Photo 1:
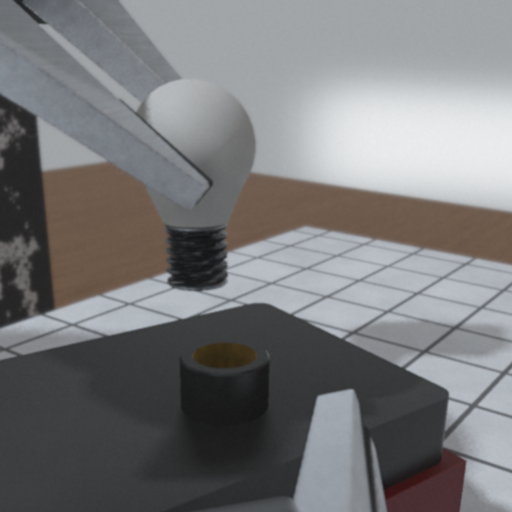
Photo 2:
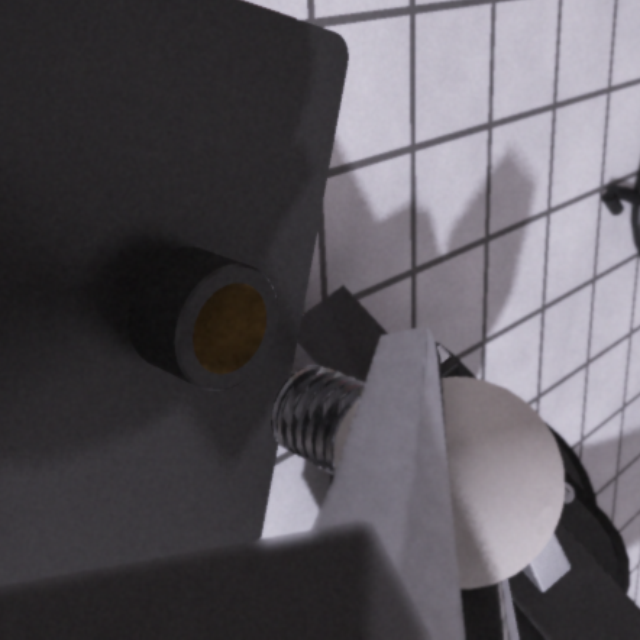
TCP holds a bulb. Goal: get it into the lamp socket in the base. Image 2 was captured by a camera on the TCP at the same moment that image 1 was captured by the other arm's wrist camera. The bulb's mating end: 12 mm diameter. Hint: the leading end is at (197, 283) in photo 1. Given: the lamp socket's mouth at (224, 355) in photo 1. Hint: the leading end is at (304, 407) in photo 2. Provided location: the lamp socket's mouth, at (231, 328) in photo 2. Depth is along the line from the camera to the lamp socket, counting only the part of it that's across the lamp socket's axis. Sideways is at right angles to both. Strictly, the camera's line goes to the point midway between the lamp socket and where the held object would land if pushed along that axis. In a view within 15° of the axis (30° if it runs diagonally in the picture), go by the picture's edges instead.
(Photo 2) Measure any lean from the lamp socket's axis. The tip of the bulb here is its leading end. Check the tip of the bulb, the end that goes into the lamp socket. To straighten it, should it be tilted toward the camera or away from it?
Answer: Toward the camera
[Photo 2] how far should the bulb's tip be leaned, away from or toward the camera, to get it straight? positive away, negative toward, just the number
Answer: -3°
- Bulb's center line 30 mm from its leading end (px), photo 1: (192, 121)
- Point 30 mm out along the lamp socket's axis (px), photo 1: (224, 210)
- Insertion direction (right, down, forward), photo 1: [-0.04, 0.93, 0.36]
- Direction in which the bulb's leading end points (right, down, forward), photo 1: [-0.01, 0.95, 0.31]
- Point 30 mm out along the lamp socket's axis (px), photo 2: (394, 396)
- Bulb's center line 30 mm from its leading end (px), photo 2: (488, 494)
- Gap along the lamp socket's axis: 16 mm
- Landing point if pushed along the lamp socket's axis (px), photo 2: (222, 369)
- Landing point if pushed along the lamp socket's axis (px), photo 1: (199, 361)
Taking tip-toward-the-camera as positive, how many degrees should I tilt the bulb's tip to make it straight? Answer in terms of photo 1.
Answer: -3 degrees
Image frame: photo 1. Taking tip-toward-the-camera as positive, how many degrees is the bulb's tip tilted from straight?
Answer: 3 degrees
